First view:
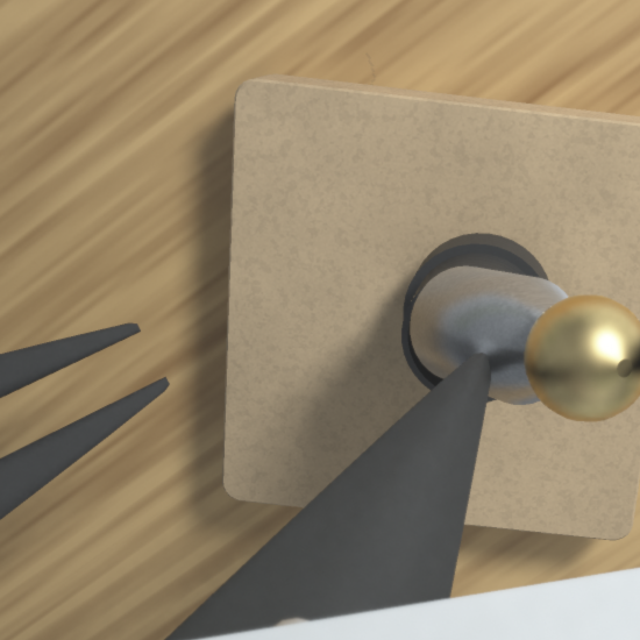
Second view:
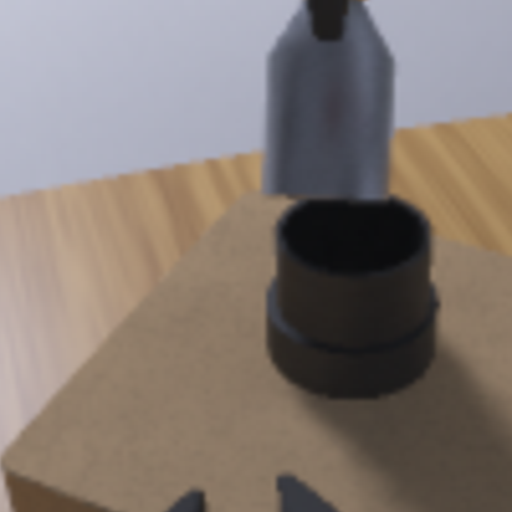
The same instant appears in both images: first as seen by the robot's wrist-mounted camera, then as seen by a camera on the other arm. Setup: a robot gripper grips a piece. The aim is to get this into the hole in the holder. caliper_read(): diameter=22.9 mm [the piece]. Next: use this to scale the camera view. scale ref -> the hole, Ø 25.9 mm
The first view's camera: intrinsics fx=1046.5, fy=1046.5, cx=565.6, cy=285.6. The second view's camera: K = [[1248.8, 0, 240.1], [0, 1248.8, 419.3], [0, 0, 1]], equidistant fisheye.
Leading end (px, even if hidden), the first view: (462, 323)
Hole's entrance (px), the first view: (471, 338)
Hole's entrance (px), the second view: (354, 230)
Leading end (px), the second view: (325, 200)
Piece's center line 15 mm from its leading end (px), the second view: (329, 116)
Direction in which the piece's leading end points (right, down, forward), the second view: [-0.04, 0.98, 0.17]
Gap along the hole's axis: 6 mm
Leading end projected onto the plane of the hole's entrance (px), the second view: (325, 228)
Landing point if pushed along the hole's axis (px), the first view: (465, 314)
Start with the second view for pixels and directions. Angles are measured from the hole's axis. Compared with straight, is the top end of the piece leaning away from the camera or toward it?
Away
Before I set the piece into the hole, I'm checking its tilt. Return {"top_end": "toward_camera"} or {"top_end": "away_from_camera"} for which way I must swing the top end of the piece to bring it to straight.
{"top_end": "toward_camera"}
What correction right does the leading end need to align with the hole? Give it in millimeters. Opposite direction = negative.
5
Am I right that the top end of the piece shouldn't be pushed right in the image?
Yes
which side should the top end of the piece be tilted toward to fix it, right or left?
left
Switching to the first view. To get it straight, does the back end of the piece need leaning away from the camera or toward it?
Away from the camera
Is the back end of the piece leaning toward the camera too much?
Yes
